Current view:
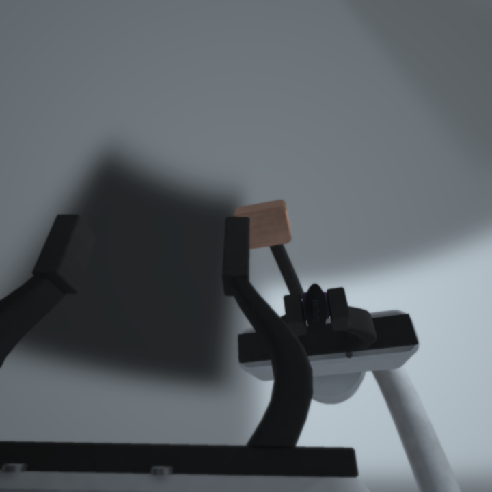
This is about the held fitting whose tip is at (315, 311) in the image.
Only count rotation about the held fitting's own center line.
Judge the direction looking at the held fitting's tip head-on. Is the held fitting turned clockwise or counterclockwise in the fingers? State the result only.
clockwise
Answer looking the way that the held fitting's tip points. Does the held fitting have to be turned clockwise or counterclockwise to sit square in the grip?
clockwise
